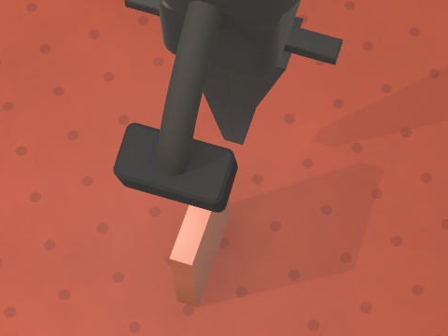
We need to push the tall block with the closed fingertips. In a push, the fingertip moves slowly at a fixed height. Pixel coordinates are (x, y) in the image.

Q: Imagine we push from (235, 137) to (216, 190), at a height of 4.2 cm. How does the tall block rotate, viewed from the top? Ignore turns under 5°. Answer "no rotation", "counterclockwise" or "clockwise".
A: no rotation
